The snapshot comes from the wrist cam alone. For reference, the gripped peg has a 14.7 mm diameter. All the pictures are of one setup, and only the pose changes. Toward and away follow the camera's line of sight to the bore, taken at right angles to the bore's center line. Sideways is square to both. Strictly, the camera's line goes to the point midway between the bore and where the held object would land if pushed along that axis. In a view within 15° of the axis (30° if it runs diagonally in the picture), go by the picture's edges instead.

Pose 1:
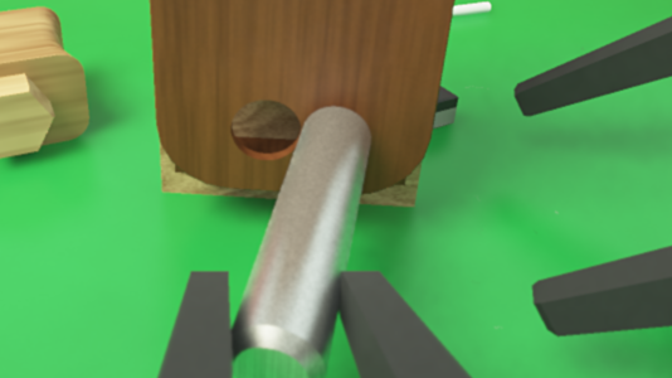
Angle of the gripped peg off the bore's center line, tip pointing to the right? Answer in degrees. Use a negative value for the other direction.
+10.5
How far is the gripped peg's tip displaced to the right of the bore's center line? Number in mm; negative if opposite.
+15.7

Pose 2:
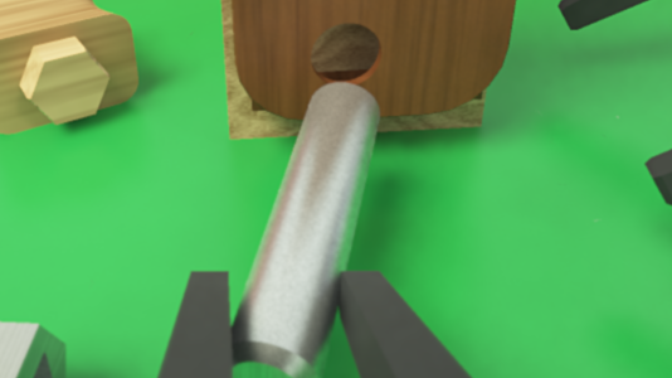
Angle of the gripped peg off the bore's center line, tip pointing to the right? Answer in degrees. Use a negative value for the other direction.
+19.7
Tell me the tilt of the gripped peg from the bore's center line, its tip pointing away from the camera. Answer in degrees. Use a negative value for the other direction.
-1.6
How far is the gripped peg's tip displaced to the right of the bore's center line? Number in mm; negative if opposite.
-3.5

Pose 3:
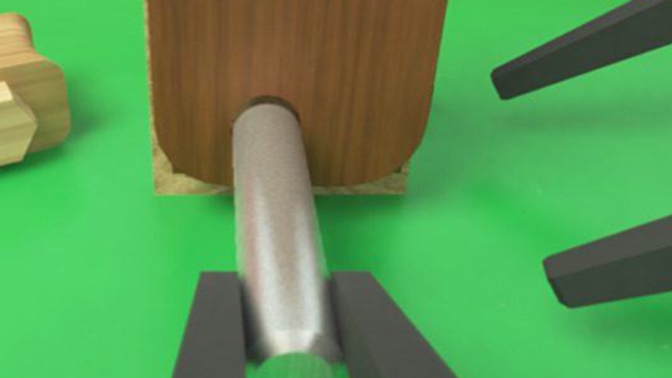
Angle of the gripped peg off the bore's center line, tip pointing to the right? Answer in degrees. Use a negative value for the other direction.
0.0
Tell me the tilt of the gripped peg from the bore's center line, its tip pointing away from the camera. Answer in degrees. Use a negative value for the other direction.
0.0
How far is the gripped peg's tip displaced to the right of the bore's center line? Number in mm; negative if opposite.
0.0

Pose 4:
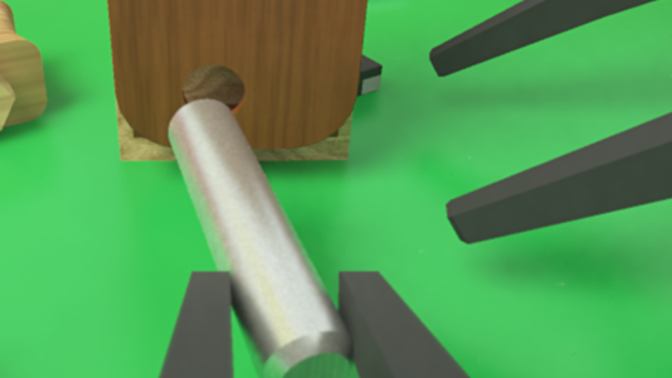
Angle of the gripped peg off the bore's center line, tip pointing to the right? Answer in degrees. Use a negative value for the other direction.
-15.3
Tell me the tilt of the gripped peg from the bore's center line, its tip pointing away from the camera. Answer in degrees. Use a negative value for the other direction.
-2.7
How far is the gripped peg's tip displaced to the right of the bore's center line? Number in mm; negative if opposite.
-3.1

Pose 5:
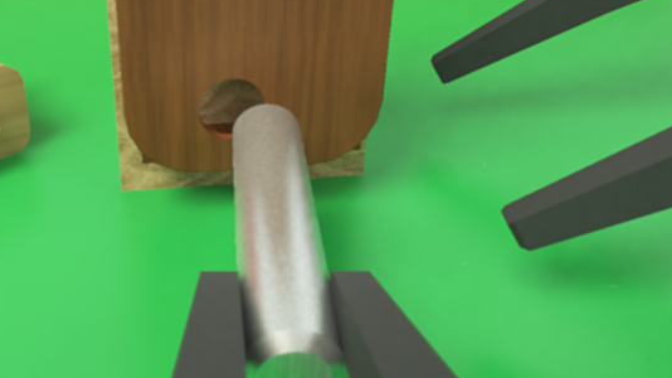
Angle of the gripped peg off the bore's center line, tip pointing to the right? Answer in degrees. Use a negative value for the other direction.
+7.3
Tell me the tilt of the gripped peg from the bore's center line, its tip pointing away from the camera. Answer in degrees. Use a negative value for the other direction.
-0.8
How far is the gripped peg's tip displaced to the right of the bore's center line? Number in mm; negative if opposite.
+5.8

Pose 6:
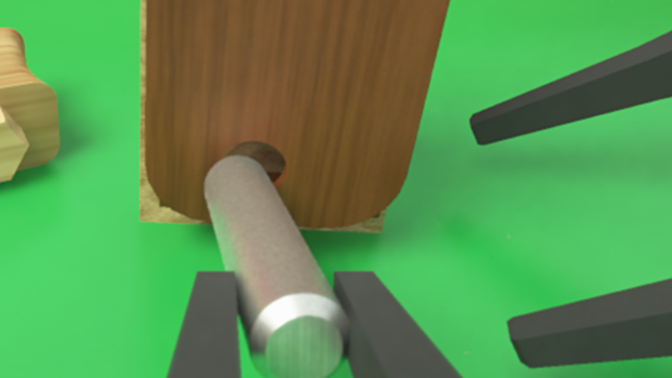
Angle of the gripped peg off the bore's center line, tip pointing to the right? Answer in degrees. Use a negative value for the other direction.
-7.8
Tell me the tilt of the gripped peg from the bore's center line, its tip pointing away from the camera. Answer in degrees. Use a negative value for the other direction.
+16.7
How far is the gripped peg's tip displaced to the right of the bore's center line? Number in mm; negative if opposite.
-4.0

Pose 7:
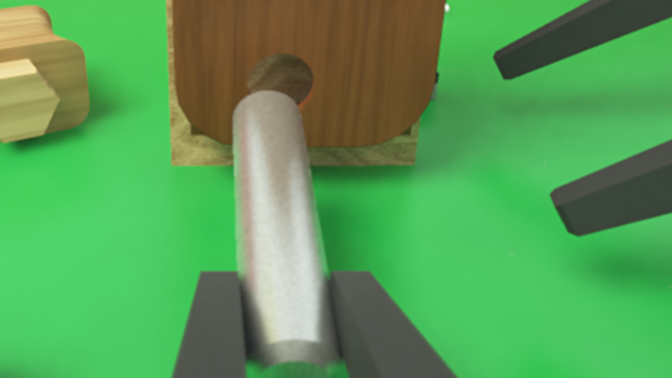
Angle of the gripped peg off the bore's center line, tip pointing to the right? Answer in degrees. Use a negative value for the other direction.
+1.7
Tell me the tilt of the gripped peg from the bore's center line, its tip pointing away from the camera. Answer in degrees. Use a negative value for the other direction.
-9.1
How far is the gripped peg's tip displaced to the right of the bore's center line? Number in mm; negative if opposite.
-4.4

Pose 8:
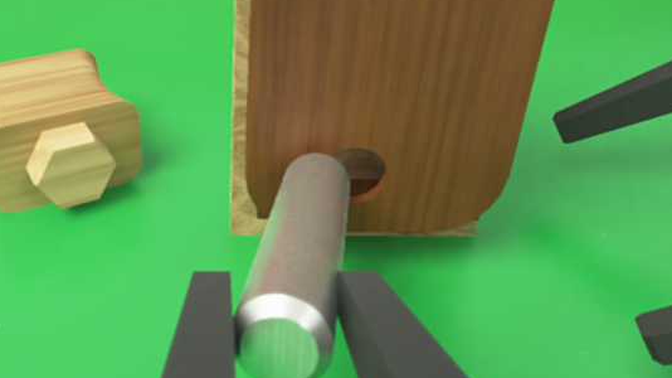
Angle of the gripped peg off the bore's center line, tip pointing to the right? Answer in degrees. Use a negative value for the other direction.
+7.7
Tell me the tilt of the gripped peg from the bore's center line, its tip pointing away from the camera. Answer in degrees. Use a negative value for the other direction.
+17.4
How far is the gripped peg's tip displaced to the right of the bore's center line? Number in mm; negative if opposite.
-8.1
